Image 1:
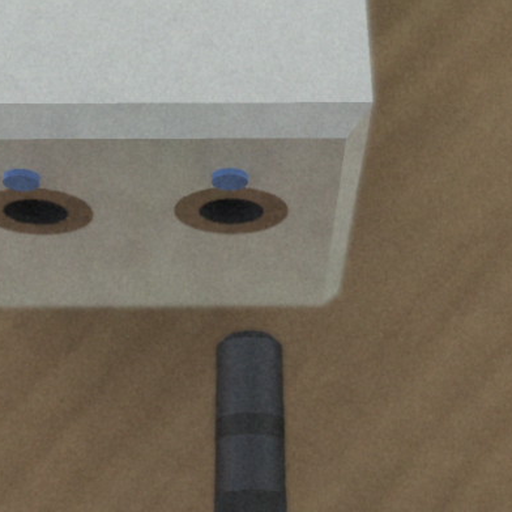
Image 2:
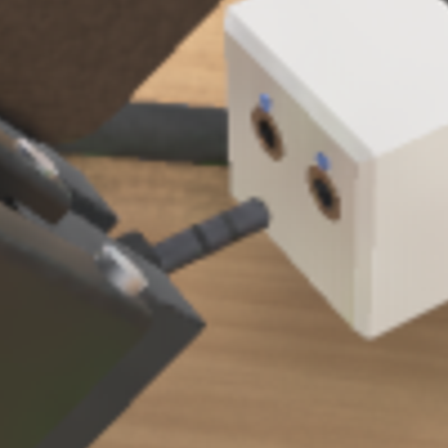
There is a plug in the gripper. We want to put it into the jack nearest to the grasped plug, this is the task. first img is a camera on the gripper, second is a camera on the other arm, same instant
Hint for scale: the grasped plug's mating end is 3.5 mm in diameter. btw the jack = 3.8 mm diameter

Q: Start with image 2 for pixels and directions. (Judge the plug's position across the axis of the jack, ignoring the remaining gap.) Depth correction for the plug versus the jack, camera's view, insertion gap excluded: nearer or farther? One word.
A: farther

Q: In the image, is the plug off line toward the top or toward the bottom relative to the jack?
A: Toward the top

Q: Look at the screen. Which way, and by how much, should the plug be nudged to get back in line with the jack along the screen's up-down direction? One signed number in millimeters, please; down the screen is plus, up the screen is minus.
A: +1 mm
